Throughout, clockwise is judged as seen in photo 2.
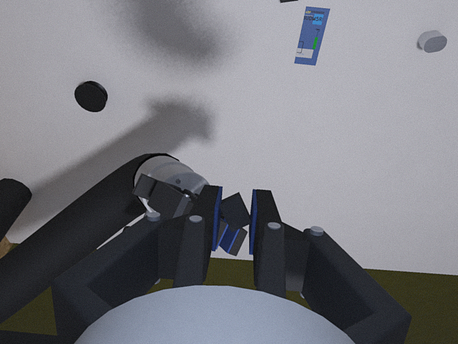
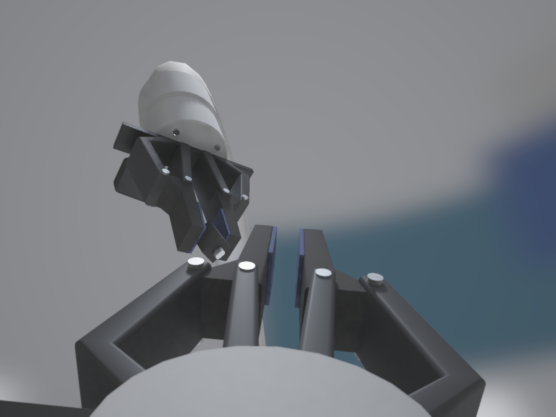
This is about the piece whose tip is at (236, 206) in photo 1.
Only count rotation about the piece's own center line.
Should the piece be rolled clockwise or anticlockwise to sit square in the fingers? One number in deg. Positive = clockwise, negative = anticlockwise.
-30

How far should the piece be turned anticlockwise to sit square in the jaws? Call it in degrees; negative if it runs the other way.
30
